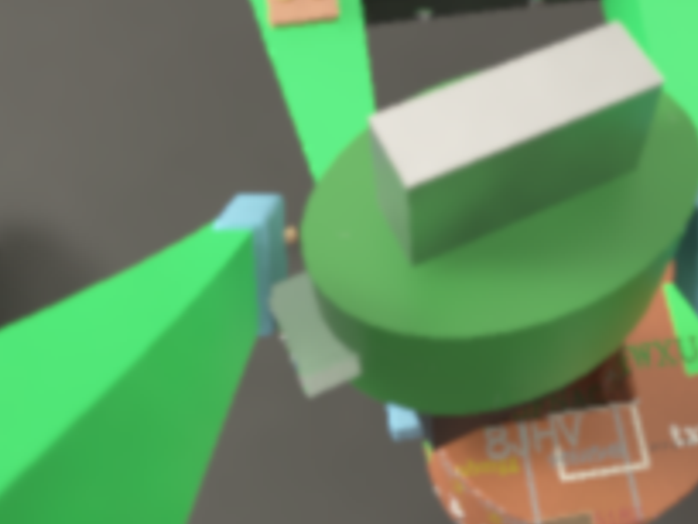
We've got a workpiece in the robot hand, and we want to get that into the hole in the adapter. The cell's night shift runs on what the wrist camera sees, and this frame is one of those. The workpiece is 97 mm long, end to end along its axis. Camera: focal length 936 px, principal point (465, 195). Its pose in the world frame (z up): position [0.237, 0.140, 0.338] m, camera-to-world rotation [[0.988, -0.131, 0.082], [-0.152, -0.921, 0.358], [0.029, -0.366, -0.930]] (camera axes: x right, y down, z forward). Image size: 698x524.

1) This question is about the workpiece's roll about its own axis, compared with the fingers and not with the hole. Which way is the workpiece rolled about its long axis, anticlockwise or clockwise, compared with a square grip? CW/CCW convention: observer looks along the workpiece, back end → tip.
anticlockwise

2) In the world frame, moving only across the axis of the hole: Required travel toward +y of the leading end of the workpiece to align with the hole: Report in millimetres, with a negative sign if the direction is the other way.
0.9

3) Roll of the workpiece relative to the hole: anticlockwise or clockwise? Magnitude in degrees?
anticlockwise, 18°

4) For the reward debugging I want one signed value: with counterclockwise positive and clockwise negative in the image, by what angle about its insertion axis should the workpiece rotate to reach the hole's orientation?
-18°
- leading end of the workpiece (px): (486, 390)

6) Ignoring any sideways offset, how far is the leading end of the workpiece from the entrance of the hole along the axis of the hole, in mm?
Hard to tell from this far: about 0 to 7 mm. A closer look would settle it.

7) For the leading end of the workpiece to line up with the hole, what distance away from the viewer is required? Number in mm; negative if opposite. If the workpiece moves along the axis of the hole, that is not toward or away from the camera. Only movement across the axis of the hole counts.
6.8

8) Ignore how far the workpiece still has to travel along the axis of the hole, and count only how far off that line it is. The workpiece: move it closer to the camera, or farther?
Farther
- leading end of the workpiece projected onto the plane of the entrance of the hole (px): (486, 394)
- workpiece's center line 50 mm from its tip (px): (499, 279)

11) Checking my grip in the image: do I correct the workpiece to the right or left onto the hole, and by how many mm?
Right, 12.7 mm

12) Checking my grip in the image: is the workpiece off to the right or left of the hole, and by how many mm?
Left, 12.7 mm
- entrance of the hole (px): (553, 379)
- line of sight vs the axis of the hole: 16°

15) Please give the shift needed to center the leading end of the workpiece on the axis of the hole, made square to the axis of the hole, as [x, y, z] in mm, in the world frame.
[14.4, 0.9, -0.1]

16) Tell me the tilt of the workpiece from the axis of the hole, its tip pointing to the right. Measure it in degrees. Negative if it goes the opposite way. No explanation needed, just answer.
1

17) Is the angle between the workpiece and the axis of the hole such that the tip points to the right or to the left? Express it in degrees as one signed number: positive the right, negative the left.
1
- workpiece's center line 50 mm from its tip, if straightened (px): (498, 309)

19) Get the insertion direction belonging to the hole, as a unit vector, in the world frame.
[0.00, -0.09, -1.00]
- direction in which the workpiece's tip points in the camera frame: [-0.02, 0.53, 0.85]
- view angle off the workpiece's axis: 20°
